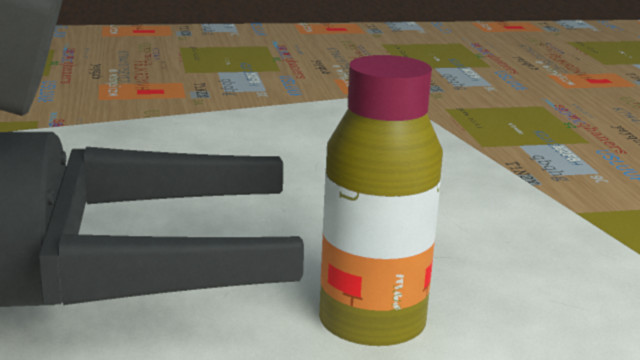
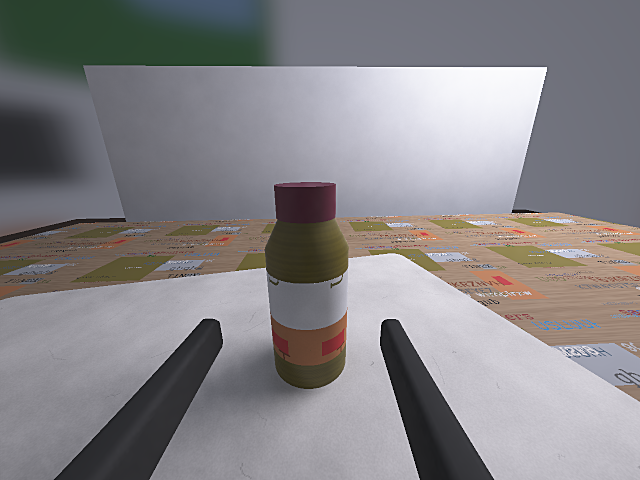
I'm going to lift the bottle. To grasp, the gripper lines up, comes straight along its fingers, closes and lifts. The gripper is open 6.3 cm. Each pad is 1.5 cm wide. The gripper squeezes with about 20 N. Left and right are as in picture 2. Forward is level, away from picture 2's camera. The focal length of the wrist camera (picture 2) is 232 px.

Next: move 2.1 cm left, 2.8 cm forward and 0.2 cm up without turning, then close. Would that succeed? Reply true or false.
false
